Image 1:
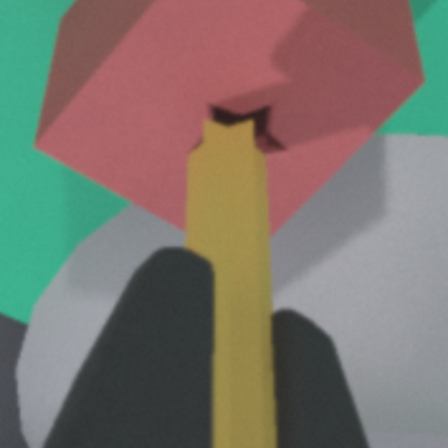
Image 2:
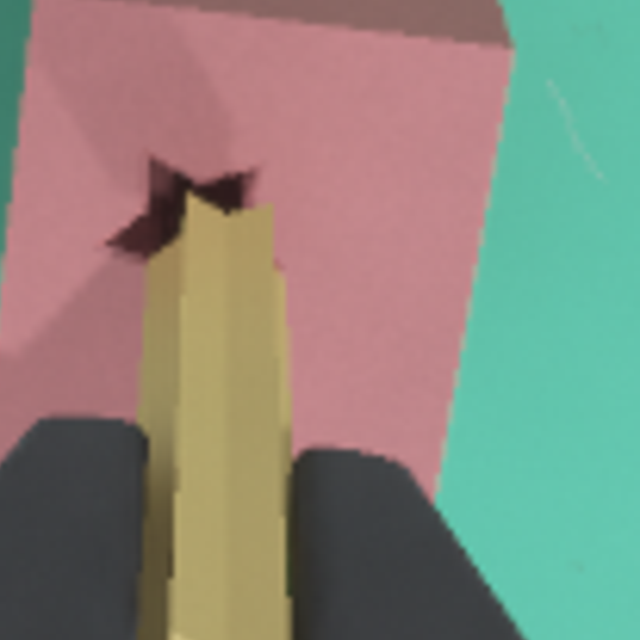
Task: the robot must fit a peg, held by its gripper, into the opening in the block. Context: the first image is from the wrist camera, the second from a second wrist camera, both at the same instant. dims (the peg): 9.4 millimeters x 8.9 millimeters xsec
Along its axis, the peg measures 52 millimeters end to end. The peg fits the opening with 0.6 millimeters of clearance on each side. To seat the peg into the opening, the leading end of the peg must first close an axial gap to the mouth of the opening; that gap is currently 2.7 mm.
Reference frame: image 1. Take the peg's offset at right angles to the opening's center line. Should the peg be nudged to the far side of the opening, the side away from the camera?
Yes
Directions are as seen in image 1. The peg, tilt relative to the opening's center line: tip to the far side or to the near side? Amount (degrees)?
Far side, 1°
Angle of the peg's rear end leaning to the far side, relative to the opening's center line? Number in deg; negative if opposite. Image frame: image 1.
-1
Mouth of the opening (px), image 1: (240, 140)
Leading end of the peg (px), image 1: (227, 146)
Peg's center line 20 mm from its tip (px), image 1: (228, 254)
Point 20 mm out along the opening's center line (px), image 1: (240, 248)
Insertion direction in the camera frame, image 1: [0.00, -0.55, 0.83]
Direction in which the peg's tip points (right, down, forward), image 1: [-0.01, -0.54, 0.84]
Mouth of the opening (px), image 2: (192, 231)
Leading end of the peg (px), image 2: (220, 250)
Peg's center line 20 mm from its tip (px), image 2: (219, 392)
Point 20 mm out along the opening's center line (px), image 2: (188, 363)
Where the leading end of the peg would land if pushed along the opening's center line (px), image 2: (220, 234)
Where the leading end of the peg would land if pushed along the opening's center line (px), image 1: (227, 132)
